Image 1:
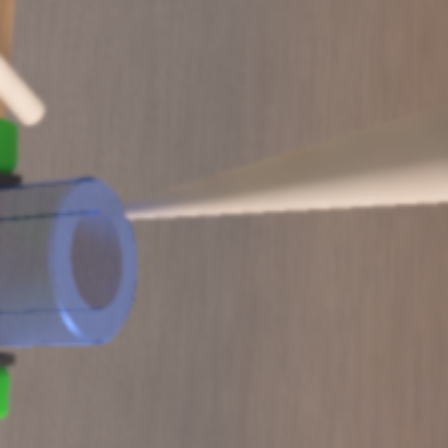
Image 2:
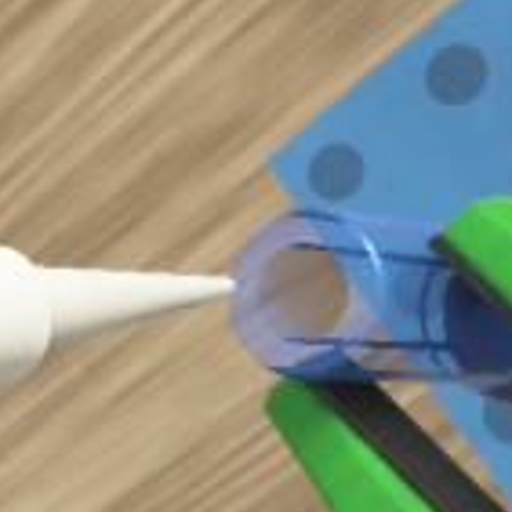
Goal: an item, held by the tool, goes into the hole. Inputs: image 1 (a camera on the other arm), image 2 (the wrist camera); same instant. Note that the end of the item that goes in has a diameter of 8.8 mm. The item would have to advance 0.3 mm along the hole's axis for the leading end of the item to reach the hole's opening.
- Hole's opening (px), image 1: [97, 259]
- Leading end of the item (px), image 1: [128, 210]
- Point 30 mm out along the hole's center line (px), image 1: [398, 241]
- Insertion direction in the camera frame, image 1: [-0.83, 0.06, 0.55]
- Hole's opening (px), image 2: [301, 293]
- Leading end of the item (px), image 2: [227, 287]
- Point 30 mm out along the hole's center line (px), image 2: [115, 278]
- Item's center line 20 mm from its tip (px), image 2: [109, 301]
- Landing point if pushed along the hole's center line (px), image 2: [228, 287]
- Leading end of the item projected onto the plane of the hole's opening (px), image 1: [126, 210]
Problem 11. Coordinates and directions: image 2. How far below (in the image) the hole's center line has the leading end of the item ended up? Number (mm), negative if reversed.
0
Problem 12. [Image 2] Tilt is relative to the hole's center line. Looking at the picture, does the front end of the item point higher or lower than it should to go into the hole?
higher
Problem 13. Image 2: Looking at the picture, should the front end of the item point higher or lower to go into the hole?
lower
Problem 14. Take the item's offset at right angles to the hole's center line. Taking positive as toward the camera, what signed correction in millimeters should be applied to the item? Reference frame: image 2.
+8 mm
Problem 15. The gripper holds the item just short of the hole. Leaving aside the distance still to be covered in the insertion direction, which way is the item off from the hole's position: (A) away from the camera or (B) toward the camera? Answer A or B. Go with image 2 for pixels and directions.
A
